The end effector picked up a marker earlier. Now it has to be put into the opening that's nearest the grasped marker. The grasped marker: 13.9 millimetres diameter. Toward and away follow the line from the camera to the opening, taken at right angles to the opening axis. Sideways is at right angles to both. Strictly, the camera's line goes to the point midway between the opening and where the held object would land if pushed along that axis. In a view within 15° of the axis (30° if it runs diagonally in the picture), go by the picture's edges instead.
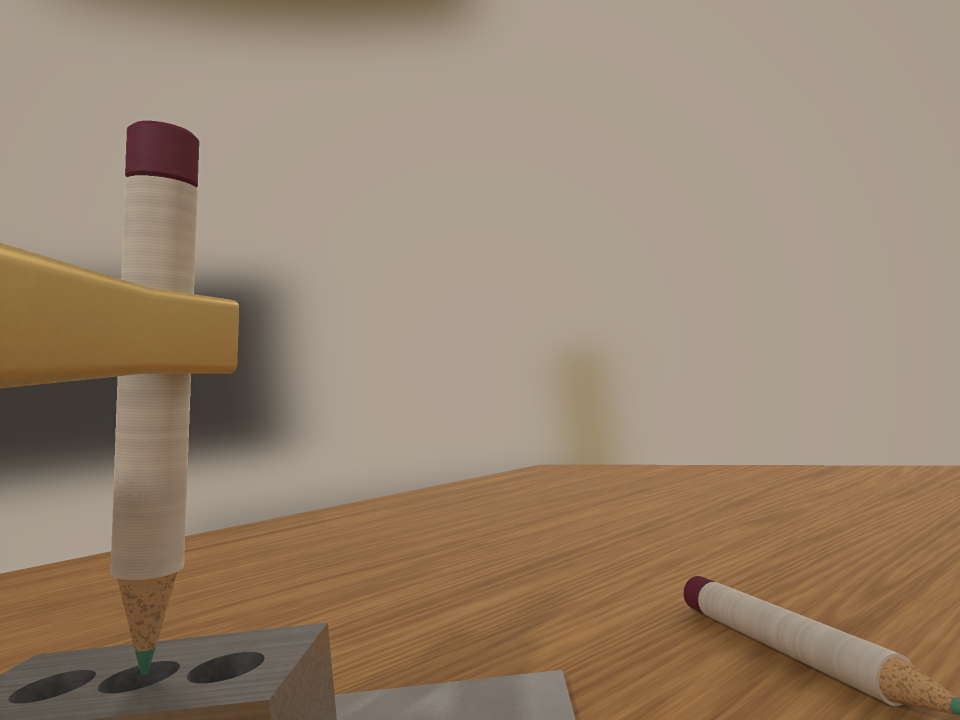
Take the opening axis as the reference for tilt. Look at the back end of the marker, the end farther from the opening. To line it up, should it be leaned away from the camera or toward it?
Away

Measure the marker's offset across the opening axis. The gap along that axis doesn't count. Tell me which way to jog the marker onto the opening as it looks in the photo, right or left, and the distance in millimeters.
Left, 0.9 millimeters

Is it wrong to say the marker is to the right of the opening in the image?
No

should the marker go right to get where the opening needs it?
no

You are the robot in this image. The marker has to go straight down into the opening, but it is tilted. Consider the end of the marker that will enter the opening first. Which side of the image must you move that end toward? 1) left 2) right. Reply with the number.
2

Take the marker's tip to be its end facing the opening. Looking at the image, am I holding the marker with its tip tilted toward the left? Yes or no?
Yes
